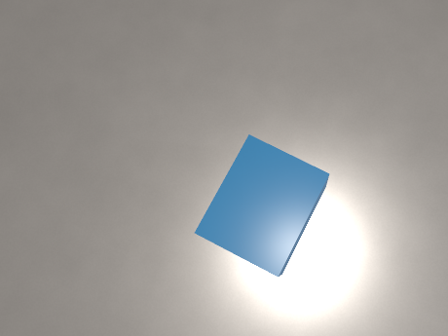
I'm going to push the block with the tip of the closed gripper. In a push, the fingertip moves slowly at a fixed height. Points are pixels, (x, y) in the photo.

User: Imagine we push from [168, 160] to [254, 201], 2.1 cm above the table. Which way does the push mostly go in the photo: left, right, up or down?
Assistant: right

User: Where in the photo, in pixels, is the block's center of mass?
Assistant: [266, 207]

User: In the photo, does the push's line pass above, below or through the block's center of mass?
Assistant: Through it

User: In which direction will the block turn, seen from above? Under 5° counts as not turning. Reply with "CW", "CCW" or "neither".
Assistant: neither
